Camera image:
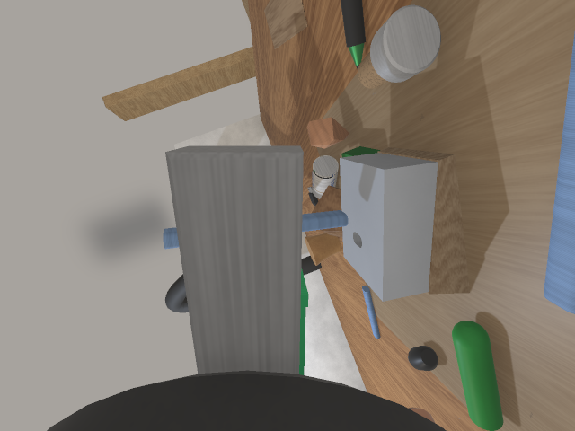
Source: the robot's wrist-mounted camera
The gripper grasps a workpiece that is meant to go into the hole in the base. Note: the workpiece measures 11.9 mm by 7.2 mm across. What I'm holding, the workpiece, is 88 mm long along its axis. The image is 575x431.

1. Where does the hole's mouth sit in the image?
x=357, y=239
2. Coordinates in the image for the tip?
x=342, y=218
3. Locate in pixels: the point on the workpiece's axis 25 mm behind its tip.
x=298, y=223
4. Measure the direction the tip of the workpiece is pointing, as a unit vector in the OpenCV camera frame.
[0.95, -0.10, 0.29]
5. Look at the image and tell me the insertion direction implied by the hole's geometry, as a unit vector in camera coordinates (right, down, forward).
[0.98, -0.15, 0.14]
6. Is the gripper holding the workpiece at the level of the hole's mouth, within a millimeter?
no
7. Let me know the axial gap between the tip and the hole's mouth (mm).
9.4
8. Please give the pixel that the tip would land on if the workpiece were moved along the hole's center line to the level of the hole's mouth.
x=359, y=215
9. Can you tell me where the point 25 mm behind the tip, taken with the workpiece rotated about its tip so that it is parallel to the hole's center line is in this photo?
x=297, y=225
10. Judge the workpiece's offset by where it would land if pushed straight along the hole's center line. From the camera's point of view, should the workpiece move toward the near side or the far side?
Toward the far side.
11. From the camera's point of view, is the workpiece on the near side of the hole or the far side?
The near side.
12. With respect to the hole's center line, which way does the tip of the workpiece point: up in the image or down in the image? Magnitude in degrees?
2.0° down
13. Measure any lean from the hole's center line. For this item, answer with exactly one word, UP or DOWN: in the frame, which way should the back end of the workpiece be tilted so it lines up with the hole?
DOWN
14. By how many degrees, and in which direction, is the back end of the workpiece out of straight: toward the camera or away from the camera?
8.7°, toward the camera
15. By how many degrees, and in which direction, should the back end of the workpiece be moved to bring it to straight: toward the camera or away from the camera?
8.7°, away from the camera
